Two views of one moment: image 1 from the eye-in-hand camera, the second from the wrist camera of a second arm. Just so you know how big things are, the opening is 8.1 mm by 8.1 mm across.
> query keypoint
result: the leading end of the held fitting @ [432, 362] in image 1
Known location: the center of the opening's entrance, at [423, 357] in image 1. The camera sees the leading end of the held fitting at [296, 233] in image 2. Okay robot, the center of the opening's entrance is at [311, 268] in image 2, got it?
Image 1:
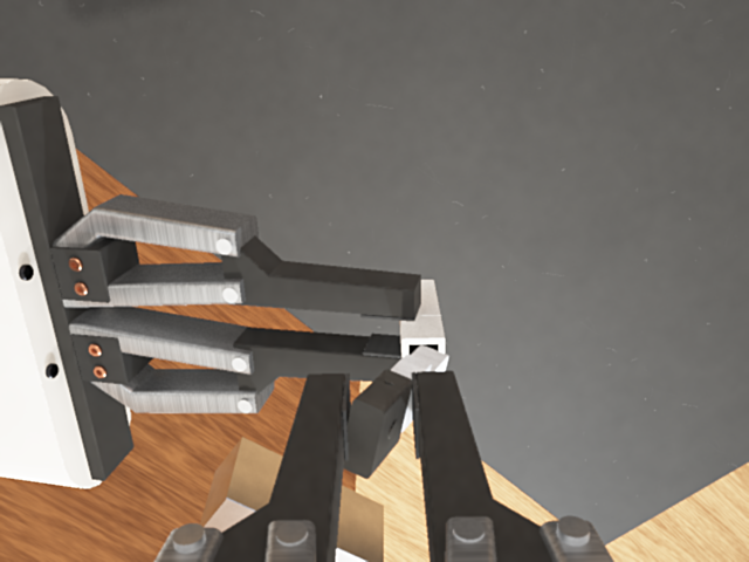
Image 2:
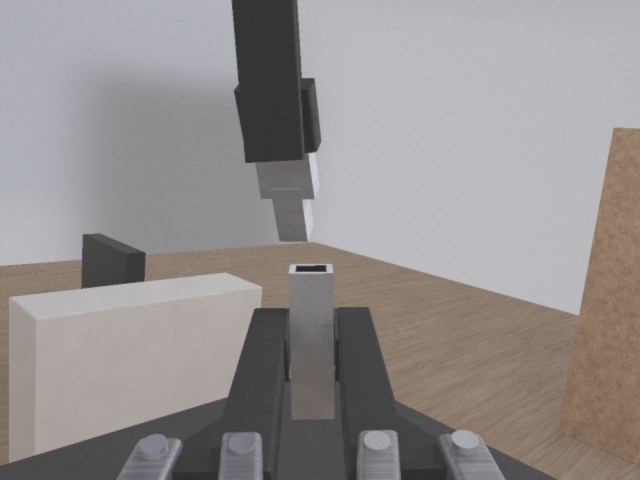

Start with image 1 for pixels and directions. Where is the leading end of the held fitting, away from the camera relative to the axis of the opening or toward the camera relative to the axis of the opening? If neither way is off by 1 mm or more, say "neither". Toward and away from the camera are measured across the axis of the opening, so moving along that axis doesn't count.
Toward
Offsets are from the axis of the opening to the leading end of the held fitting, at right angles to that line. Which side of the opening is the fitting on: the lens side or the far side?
the lens side
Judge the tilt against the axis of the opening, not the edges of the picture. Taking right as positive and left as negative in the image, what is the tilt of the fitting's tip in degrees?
24°
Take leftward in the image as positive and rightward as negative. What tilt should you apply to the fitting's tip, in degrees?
24°
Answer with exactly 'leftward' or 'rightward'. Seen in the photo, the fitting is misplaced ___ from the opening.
rightward
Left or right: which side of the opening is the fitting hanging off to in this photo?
right
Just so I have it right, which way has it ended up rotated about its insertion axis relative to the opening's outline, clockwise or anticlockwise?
Clockwise
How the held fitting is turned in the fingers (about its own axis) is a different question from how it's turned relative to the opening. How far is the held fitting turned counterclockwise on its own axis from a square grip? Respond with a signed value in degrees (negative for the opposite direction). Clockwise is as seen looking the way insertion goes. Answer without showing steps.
-13
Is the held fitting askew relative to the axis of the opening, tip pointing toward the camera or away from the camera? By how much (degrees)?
9° away
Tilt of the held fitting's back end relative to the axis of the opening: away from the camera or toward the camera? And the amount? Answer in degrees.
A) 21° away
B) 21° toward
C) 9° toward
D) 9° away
C
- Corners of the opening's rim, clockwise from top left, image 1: [408, 344], [438, 343], [438, 369], [408, 370]
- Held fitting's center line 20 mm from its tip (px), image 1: [400, 396]
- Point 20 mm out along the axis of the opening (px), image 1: [428, 399]
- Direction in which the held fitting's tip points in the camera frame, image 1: [0.43, -0.29, 0.85]
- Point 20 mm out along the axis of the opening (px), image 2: [309, 191]
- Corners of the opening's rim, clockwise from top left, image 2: [296, 265], [326, 265], [326, 271], [295, 272]
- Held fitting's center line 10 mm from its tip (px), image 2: [291, 201]
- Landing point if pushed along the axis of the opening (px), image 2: [297, 267]
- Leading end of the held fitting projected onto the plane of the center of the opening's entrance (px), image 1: [429, 345]
